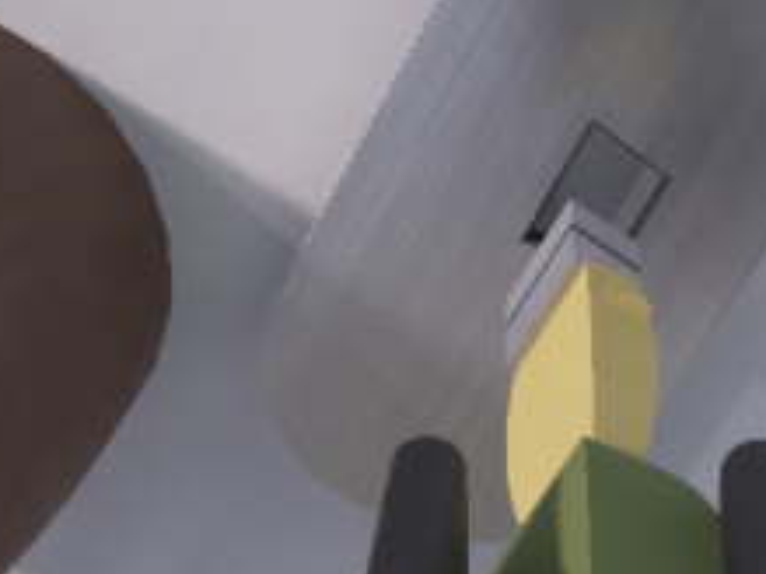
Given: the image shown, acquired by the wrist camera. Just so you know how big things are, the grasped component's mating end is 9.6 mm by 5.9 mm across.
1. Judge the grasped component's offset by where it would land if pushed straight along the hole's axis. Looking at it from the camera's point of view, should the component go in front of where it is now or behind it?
front

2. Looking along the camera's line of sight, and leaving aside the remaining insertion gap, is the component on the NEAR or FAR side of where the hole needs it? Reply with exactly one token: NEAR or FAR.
FAR

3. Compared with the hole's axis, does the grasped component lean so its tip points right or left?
left

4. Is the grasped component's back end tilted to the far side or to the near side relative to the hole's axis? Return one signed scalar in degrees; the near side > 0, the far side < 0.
-6

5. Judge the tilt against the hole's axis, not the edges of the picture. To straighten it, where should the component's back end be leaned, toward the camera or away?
It should be leaned toward the camera.

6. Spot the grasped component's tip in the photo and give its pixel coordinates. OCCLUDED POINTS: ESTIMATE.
[574, 263]

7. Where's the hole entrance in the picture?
[599, 204]

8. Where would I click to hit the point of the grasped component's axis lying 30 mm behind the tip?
[586, 544]

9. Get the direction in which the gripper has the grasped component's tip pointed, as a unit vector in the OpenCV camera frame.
[-0.02, -0.51, 0.86]

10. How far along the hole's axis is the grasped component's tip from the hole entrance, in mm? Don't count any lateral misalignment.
8.5 mm

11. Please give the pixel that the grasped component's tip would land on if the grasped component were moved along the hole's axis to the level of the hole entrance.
[581, 213]
